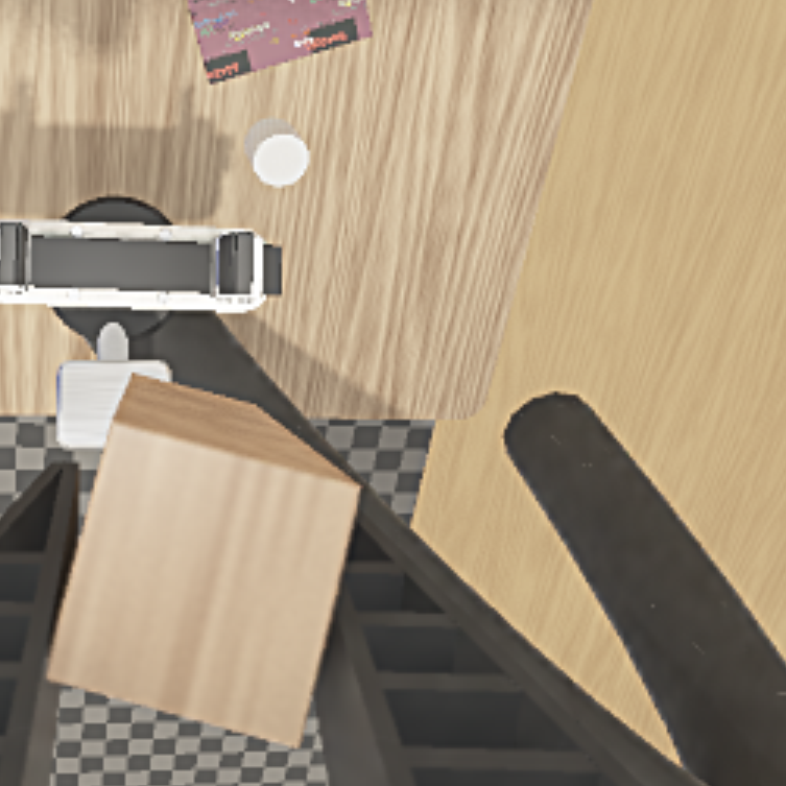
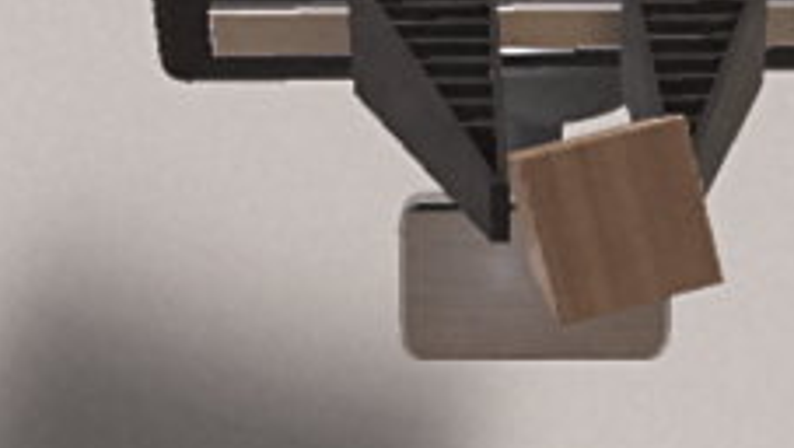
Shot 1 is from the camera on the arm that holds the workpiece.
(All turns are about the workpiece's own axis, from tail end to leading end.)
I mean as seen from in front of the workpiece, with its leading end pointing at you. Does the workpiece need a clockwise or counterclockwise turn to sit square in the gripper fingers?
clockwise
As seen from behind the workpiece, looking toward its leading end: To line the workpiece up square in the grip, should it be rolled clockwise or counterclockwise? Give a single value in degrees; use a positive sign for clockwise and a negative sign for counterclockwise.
-13.2
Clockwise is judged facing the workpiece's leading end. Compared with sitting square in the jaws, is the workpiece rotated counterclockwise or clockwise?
counterclockwise
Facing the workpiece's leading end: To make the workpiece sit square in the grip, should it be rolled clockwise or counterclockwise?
clockwise
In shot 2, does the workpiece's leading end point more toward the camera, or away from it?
toward
